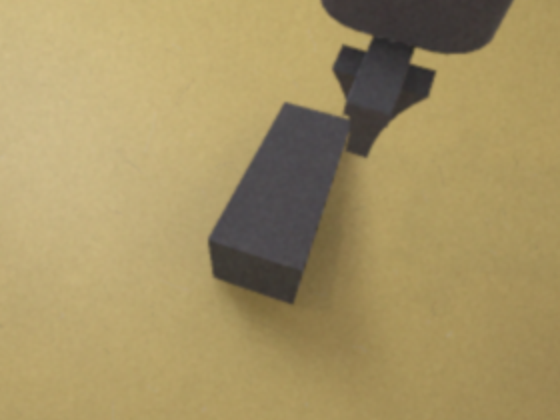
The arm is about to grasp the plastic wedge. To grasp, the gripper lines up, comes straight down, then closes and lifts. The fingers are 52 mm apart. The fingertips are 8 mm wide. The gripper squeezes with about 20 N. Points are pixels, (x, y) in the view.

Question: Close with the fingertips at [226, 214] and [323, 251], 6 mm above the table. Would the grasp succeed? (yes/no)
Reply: yes
